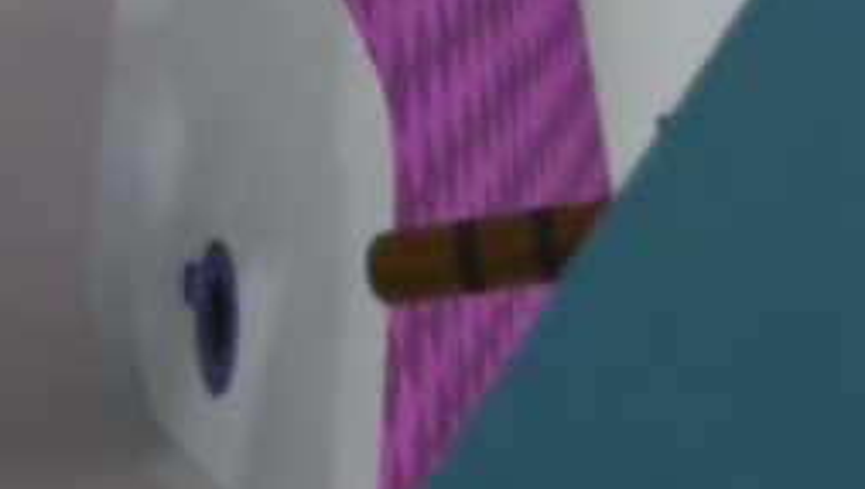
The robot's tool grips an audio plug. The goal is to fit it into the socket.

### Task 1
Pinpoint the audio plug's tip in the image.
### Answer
[373, 272]
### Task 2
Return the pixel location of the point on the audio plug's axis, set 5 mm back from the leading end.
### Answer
[481, 255]
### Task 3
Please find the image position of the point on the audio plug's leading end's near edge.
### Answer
[366, 272]
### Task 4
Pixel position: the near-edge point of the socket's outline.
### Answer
[205, 318]
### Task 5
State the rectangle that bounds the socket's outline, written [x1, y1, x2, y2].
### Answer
[205, 275, 228, 360]
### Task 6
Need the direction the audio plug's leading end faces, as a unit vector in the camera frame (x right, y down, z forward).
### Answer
[-0.99, 0.15, 0.01]
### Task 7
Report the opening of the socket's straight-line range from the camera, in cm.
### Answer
10.8 cm
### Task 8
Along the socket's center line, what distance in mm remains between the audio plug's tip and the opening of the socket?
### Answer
7.0 mm
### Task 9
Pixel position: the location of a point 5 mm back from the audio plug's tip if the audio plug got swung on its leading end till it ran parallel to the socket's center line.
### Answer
[483, 268]
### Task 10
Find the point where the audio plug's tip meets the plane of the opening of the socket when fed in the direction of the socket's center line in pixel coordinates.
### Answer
[218, 276]
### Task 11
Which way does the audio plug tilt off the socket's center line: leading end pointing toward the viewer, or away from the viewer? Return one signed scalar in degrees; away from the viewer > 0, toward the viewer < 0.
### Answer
3
